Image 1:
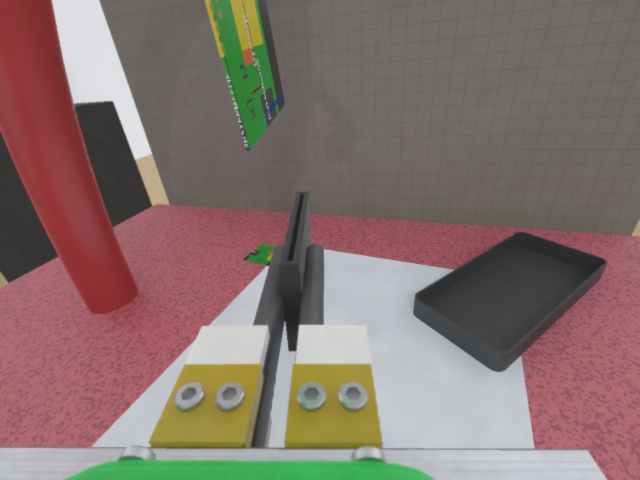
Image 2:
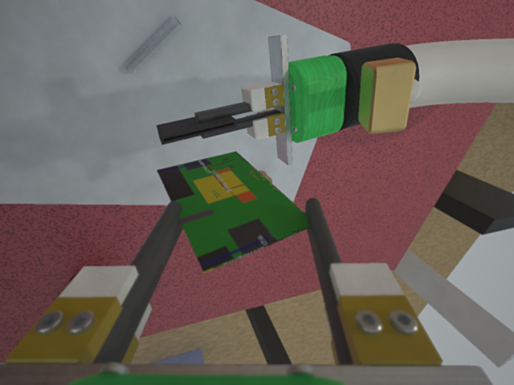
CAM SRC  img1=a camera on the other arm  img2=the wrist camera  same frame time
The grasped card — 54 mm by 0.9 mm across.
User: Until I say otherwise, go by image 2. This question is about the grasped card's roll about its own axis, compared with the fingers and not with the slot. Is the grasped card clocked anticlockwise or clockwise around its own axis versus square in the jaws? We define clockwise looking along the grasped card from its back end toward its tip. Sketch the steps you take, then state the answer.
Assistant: Across its tip, its midline runs from [159, 169] to [234, 152]
Square in the fingers, that would run from [159, 171] to [234, 150]
So it's rolled about 3° clockwise
Final answer: clockwise
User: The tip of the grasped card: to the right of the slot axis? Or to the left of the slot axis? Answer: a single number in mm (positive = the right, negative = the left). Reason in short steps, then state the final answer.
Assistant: Tip at [199, 160], slot at [200, 131]
Gap along the axis ≈ 32.7 mm
Pushed straight in, it lands at [190, 145]
Its miss has a component of 11.3 px to the left
Scale that way ≈ 1.33 px/mm
Offset = 11.3 / 1.33 = 8.5 mm
Final answer: -8.5
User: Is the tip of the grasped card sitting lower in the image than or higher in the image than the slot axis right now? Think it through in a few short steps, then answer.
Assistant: Tip at [199, 160], slot at [200, 131]
Gap along the axis ≈ 32.7 mm
Pushed straight in, it lands at [190, 145]
Its miss has a component of 12.2 px toward the bottom of the picture
Scale that way ≈ 1.29 px/mm
Offset = 12.2 / 1.29 = 9.5 mm
Final answer: lower
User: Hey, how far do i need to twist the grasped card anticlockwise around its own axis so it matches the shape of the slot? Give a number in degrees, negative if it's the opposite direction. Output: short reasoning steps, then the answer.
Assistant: Across its tip, its midline runs from [159, 169] to [234, 152]
Matched to the slot, that would run from [159, 172] to [234, 149]
So it's rolled about 5° clockwise
Final answer: 5
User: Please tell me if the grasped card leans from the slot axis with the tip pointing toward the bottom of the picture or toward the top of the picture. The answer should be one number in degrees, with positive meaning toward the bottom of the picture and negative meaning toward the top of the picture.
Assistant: -5
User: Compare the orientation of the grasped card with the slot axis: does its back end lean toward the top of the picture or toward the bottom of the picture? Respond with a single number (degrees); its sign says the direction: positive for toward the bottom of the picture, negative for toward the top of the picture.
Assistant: 5
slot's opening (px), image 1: [297, 219]
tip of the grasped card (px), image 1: [269, 123]
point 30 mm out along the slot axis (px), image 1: [291, 136]
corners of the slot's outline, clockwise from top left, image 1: [300, 193], [303, 193], [292, 258], [287, 258]
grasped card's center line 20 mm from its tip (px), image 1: [255, 58]
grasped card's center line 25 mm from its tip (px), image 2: [212, 177]
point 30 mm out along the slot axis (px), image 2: [209, 143]
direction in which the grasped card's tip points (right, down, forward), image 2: [-0.49, -0.51, 0.71]
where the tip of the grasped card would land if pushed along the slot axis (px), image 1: [278, 209]
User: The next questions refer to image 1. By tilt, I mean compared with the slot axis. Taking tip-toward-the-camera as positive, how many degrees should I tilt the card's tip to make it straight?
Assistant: 5 degrees
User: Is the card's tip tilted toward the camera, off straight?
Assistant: No.
